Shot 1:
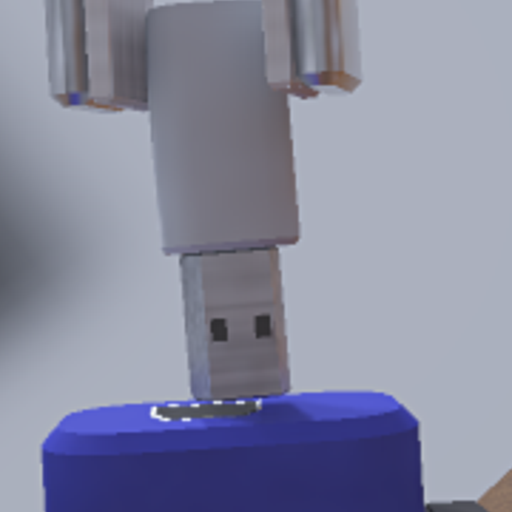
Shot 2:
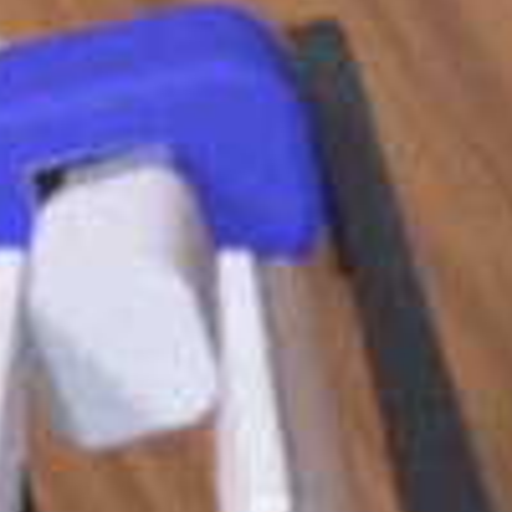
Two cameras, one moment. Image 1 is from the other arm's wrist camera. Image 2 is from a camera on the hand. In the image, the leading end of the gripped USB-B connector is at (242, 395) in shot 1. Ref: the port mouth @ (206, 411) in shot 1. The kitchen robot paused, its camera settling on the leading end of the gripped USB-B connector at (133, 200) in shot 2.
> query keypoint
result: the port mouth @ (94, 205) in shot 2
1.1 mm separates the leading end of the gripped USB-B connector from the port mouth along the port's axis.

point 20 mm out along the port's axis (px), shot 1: (191, 168)
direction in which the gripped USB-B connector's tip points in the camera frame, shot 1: [0.08, 0.99, -0.06]
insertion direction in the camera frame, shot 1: [0.06, 1.00, -0.03]
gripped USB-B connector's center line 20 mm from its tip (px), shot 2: (124, 289)
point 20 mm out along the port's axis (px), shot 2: (89, 302)
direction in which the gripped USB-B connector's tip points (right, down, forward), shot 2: [0.05, -0.25, 0.97]
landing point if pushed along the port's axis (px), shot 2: (133, 196)
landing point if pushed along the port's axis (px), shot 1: (242, 408)

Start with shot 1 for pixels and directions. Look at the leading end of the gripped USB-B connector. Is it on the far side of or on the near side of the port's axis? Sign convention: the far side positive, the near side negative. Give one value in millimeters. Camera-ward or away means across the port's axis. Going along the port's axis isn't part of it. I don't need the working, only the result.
0

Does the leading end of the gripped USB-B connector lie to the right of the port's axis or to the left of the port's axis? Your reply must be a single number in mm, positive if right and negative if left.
3

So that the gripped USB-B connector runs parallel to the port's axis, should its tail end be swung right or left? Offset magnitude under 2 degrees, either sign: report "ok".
ok

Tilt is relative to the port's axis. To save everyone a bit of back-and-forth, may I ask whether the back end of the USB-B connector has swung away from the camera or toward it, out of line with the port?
Away

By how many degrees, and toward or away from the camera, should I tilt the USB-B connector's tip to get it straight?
2 degrees, away from the camera.

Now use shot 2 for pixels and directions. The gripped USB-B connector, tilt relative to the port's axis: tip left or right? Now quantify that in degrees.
2 degrees right

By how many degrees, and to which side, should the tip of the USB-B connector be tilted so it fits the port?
2° to the left
